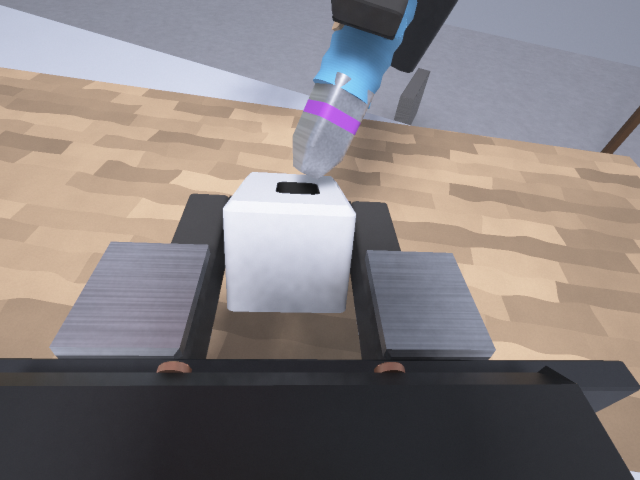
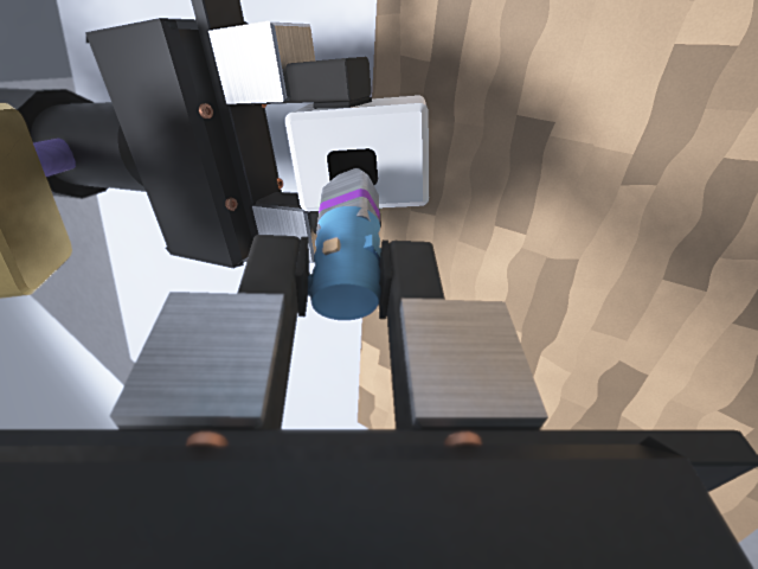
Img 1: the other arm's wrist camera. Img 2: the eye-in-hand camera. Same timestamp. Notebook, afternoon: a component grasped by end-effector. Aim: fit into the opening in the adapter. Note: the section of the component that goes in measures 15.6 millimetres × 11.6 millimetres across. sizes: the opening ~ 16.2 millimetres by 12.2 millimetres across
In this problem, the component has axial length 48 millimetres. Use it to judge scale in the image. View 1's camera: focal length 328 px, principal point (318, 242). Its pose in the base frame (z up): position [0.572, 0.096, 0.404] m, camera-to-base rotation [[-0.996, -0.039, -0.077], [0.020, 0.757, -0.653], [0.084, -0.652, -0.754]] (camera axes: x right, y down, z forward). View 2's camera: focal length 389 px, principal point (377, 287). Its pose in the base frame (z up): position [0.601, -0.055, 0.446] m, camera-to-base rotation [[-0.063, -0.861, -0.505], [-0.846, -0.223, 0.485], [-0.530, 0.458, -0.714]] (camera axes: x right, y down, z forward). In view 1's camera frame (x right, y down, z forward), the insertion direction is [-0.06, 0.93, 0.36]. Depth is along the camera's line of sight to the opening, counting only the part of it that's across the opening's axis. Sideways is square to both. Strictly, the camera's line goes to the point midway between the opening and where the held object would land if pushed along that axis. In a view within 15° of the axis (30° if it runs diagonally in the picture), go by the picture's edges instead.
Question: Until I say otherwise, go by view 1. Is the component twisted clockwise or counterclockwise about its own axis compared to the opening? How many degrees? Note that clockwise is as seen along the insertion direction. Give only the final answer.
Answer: 18 degrees counterclockwise
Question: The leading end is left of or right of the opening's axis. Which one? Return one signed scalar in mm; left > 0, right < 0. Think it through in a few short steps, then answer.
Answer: Leading end at (305, 172), opening at (297, 187)
Gap along the axis ≈ 4.4 mm
Pushed straight in, it lands at (304, 188)
Its miss has a component of 7.0 px right
Scale that way ≈ 3.47 px/mm
Offset = 7.0 / 3.47 = 2.0 mm
Answer: -2.0
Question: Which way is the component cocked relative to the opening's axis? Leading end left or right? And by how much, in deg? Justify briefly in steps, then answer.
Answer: Leading end at (305, 172)
30 mm back along its center line: (353, 67)
If it were straight, that would be at (311, 52)
The difference has a component of 43.8 px right
At about 3.9 px/mm, that's 43.8 / 3.9 = 11.2 mm
Its back end leans asin(11.2 / 30) = 22° that way, so its leading end points left
Answer: 22 degrees left
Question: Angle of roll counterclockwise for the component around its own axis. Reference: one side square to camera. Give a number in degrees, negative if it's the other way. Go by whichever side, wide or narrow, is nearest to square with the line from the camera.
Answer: 24
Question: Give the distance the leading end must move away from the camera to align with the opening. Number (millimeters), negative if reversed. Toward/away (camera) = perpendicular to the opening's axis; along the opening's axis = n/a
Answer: 0.0
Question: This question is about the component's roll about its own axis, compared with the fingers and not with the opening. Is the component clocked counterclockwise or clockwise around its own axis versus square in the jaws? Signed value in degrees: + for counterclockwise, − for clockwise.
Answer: 29
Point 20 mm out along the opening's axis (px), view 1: (300, 113)
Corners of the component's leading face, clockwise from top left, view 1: (291, 165), (309, 173), (319, 180), (300, 172)
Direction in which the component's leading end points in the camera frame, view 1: [-0.43, 0.87, 0.26]
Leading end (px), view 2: (351, 178)
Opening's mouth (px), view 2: (352, 169)
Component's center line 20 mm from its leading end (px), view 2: (349, 222)
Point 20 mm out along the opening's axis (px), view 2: (343, 186)
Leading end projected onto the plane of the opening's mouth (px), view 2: (353, 175)
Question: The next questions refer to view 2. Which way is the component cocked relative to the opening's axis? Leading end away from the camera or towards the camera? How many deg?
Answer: 17 degrees towards
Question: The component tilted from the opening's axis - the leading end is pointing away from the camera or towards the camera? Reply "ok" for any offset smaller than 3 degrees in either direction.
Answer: Towards
